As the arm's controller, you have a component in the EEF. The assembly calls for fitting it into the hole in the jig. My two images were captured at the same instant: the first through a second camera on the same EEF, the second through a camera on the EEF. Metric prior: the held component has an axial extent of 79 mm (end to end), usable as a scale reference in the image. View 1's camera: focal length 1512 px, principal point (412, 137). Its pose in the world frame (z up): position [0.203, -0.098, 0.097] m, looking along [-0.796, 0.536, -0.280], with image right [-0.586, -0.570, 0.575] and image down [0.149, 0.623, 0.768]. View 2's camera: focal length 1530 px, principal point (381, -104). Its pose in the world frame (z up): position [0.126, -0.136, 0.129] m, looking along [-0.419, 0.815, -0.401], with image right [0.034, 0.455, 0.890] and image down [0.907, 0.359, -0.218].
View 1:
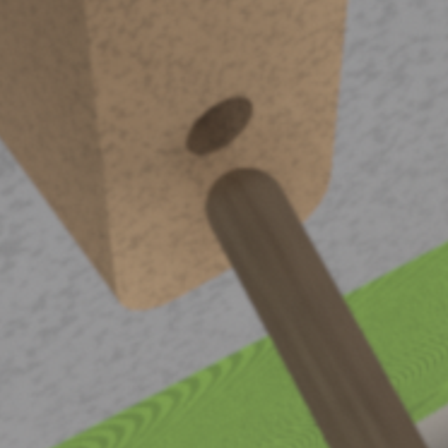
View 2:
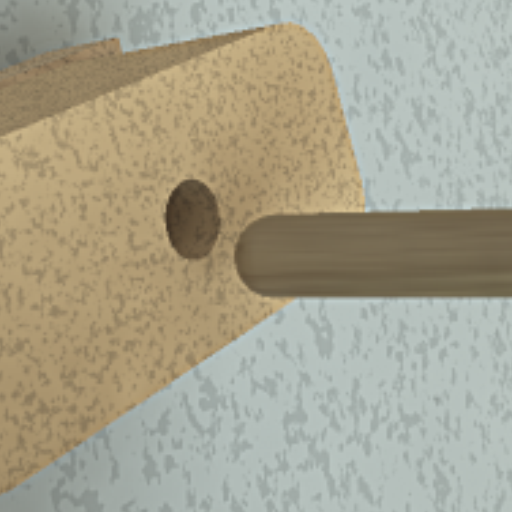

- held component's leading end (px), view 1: (228, 175)
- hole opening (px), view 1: (220, 126)
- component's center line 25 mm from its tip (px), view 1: (346, 389)
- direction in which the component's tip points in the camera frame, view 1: [-0.49, -0.81, 0.34]
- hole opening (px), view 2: (193, 219)
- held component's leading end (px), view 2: (240, 256)
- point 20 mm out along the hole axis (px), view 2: (346, 204)
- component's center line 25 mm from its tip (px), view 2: (472, 253)
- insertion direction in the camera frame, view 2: [-0.81, 0.19, 0.56]
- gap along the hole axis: 7.1 mm
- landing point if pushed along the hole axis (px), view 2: (188, 260)
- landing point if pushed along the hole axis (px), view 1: (190, 128)
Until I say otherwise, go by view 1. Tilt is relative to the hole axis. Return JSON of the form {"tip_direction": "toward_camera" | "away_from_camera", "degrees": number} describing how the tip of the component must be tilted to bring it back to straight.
{"tip_direction": "away_from_camera", "degrees": 7}
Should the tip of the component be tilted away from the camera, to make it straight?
Yes
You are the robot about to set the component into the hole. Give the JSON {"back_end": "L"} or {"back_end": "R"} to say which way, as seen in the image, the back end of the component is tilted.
{"back_end": "L"}
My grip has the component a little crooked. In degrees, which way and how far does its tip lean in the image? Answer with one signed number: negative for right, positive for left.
-10°
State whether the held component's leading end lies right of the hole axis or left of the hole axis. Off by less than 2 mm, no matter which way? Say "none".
left
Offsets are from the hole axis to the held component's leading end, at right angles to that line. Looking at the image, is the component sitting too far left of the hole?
Yes
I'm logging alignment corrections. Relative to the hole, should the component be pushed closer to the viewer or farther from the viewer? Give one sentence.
It should be pushed farther from the viewer.
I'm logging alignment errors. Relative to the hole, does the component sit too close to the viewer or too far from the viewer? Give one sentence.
It sits too close to the viewer.
